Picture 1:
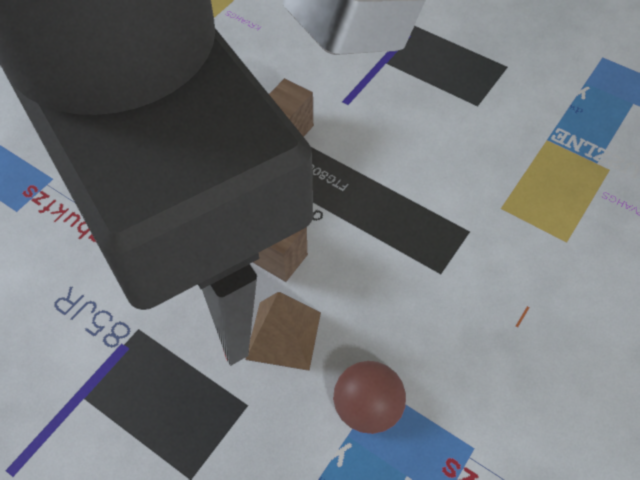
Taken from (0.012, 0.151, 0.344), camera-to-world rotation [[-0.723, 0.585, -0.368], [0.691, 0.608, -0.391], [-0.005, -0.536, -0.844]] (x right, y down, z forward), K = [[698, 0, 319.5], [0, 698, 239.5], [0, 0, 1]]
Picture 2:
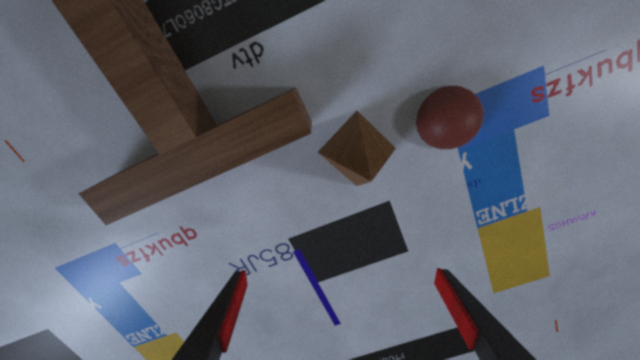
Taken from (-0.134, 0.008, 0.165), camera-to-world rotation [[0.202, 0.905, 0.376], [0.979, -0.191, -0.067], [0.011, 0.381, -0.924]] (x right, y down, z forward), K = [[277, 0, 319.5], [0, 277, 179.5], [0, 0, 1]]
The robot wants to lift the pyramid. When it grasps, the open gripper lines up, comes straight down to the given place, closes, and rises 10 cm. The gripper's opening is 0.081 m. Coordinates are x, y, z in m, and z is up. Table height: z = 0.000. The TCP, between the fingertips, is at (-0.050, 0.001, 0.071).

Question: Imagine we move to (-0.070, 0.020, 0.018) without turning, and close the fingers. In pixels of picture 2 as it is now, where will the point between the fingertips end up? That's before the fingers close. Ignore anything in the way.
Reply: (360, 180)

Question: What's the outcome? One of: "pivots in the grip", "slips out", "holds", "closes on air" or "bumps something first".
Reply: slips out

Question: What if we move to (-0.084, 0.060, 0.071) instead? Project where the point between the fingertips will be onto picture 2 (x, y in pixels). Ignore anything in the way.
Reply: (483, 179)

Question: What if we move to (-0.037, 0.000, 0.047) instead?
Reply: (340, 263)

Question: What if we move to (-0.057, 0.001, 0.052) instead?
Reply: (335, 238)

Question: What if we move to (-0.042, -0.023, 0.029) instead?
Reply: (298, 243)
